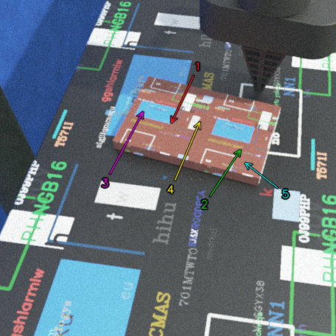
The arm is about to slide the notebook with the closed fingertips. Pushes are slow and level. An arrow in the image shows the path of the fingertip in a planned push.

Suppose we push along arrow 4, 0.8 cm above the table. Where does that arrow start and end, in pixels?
From (174, 180) to (199, 122)

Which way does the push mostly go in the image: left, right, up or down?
up

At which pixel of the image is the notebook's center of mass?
(199, 127)

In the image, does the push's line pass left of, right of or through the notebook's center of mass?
Through it

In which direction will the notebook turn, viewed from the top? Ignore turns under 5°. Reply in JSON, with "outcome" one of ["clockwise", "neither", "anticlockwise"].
{"outcome": "neither"}
